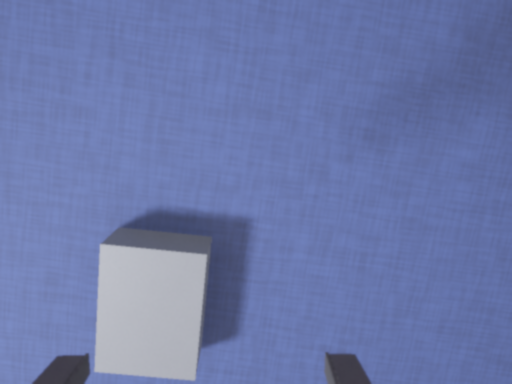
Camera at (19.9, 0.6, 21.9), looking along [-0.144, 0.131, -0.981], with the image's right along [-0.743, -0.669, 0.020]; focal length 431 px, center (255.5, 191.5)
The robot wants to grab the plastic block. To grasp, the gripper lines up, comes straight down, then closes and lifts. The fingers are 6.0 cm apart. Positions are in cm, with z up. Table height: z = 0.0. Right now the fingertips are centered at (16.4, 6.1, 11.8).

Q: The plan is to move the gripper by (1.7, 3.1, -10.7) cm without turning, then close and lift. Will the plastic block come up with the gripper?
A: Yes.
